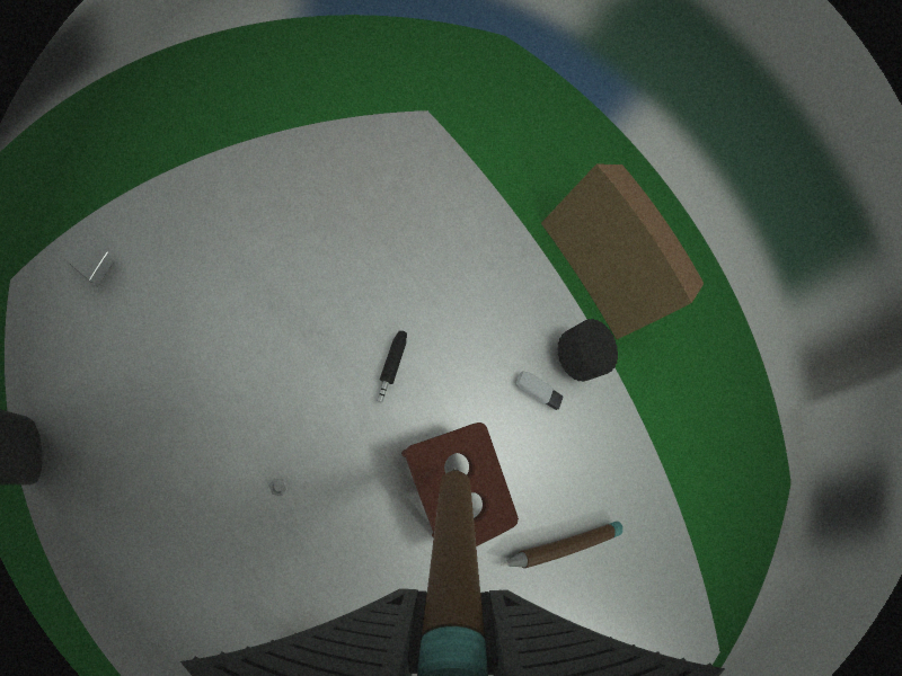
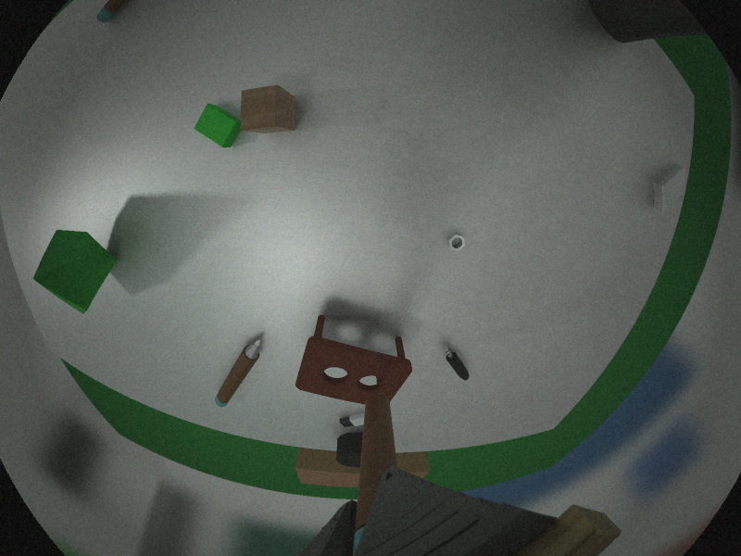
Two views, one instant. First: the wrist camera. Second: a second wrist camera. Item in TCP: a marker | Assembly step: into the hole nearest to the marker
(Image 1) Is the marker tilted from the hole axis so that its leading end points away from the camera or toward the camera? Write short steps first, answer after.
Leading end at (455, 469)
50 mm back along its center line: (454, 521)
If it were straight, that would be at (502, 475)
The difference has a component of 34.0 px toward the camera
At about 2.45 px/mm, that's 34.0 / 2.45 = 13.9 mm
Its tail end leans asin(13.9 / 50) = 16° that way, so its leading end points away from the camera
=> Away

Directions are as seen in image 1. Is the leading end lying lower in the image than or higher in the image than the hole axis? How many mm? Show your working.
Leading end at (455, 469), hole at (459, 467)
Gap along the axis ≈ 10.2 mm
Pushed straight in, it lands at (448, 468)
Its miss has a component of 2.2 px down in the image
Scale that way ≈ 1.78 px/mm
Offset = 2.2 / 1.78 = 1.2 mm
=> Lower, 1.2 mm

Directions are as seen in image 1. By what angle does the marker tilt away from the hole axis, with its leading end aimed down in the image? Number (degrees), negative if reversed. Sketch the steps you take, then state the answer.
Leading end at (455, 469)
50 mm back along its center line: (454, 521)
If it were straight, that would be at (502, 475)
The difference has a component of 51.0 px down in the image
At about 2.61 px/mm, that's 51.0 / 2.61 = 19.5 mm
Its tail end leans asin(19.5 / 50) = 23° that way, so its leading end points up in the image
=> -23

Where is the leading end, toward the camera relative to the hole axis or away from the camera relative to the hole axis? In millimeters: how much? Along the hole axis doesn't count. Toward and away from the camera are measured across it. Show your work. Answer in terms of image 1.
Image 1: leading end at (455, 469), hole at (459, 467)
Image 2: leading end at (377, 392), hole at (371, 384)
Let g be the gap along the axis, d the offset away from image 1's camera, and s the offset downward in image 1
s ≈ 1.3 mm
In image 1 it looks -1.9 mm out along the axis: 0.36 g + 0.93 d - 0.01 s = -1.9
In image 2 it looks 5.0 mm out along the axis: 0.79 g + 0.39 d - 0.48 s = 5.0
Solving: g = 10.0 mm, d = -5.9 mm
=> Toward, 5.9 mm
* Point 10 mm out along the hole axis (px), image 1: (466, 468)
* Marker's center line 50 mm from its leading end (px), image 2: (378, 436)
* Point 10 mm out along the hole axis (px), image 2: (371, 396)
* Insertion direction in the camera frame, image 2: [-0.04, -0.48, 0.88]
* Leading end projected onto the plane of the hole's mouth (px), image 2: (376, 380)

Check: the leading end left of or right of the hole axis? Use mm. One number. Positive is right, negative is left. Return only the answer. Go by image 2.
3.9
